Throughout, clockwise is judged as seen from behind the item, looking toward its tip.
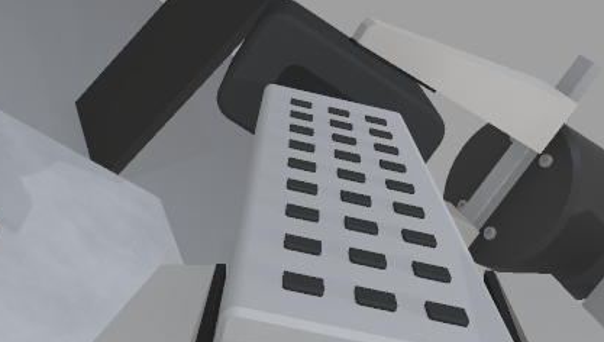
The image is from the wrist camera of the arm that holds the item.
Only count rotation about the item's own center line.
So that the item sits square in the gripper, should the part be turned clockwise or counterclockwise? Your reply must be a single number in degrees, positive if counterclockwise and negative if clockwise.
12
